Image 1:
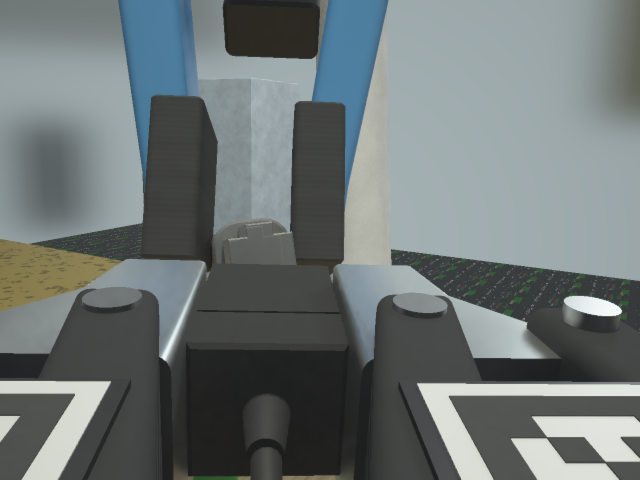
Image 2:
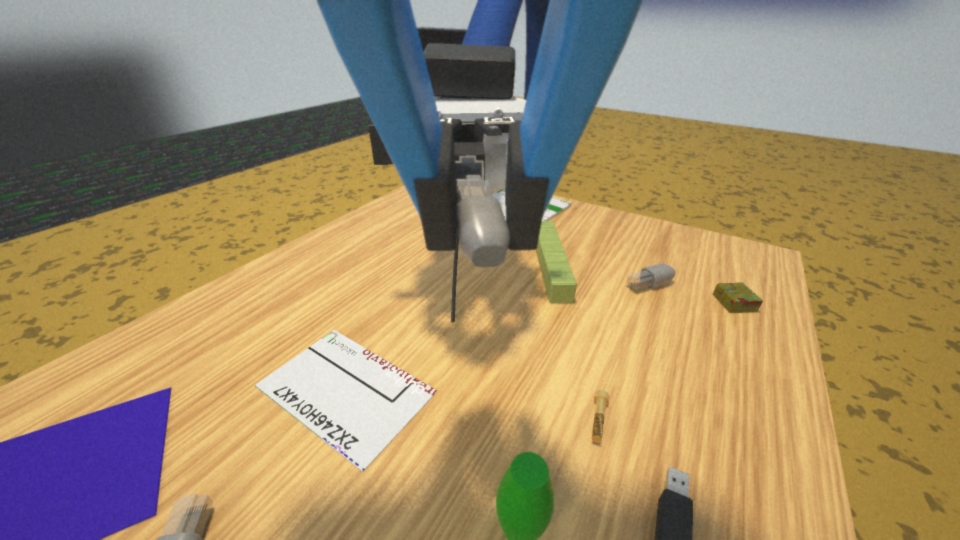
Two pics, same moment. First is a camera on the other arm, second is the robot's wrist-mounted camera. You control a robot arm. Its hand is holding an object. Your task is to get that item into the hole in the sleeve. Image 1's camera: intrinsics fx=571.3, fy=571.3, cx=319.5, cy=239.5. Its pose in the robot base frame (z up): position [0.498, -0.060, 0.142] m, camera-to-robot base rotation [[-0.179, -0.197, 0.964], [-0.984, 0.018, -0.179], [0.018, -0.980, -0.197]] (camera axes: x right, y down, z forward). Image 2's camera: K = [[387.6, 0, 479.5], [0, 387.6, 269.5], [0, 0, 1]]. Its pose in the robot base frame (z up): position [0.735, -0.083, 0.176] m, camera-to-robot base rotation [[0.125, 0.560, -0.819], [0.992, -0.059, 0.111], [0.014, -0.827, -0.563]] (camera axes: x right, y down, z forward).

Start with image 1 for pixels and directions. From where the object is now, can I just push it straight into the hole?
Not yet. Swing the object's tail end 8° right and 17° toward the camera, pivoting on its tip. Turn it 7° counterclockwise, as seen from its tail end. Move the object 1 mm right and 1 mm away from the camera. Then push it straight in.
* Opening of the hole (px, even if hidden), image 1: (269, 314)
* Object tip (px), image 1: (262, 253)
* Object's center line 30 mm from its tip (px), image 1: (246, 253)
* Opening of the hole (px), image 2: (468, 170)
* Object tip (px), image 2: (471, 187)
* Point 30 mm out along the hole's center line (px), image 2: (467, 193)
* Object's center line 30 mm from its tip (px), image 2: (485, 240)
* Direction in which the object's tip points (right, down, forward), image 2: [-0.16, -0.72, 0.67]
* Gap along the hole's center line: 25 mm
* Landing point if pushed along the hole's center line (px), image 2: (471, 169)
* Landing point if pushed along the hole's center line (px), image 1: (258, 308)

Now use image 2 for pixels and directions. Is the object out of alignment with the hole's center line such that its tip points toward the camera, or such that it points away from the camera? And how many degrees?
Toward, 17°

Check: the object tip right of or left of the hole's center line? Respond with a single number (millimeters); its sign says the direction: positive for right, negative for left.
1

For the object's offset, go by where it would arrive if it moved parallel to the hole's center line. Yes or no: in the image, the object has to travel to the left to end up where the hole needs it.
Yes
